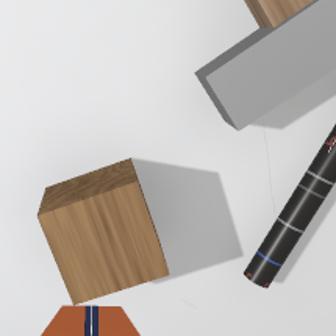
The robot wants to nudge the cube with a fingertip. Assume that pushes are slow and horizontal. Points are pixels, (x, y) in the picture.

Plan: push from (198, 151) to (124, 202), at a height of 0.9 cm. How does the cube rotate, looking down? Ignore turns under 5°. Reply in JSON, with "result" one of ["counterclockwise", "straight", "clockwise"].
{"result": "straight"}

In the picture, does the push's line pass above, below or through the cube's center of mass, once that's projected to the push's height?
Through it

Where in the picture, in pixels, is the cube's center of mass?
(103, 228)

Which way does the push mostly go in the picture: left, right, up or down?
left
